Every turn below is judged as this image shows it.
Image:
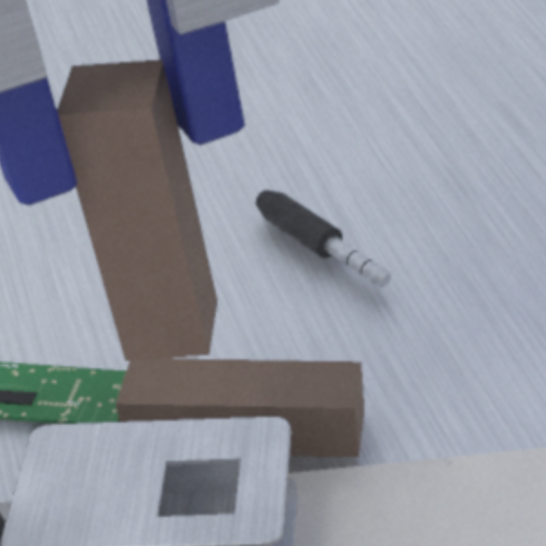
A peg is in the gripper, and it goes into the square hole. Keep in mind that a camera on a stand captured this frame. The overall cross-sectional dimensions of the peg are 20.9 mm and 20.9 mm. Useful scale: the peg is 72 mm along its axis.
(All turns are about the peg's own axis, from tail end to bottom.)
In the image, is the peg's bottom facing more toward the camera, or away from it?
away
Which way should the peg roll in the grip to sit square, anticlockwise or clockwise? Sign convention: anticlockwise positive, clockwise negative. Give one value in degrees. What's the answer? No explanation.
28
